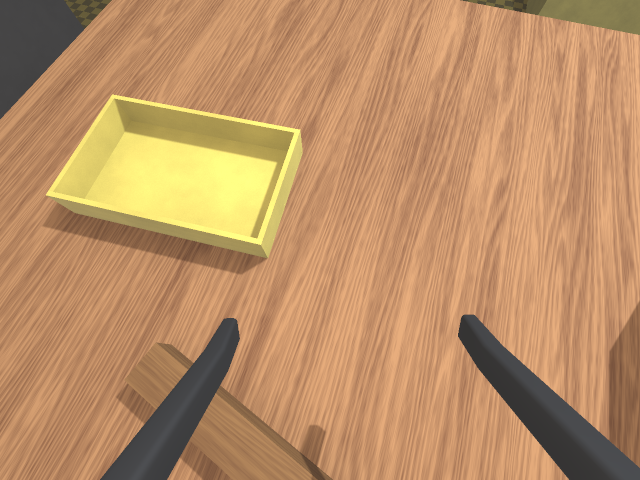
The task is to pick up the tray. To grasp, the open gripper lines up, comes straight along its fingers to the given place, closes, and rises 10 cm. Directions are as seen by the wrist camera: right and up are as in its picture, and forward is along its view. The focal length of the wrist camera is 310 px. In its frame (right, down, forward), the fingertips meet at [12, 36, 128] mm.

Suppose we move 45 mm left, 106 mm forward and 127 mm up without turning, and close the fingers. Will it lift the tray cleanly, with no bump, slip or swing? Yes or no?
No

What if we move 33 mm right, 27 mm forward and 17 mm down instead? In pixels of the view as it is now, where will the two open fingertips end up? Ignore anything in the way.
[319, 349] and [501, 346]

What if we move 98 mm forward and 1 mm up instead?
[273, 289] and [398, 287]

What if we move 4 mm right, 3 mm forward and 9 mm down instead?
[249, 347] and [464, 344]

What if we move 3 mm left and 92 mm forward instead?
[269, 292] and [397, 290]

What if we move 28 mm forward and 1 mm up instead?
[253, 310] and [434, 308]

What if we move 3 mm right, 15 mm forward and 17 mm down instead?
[253, 356] and [450, 353]

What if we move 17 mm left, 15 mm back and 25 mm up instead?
[180, 273] and [430, 269]

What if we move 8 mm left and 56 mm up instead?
[218, 193] and [438, 189]
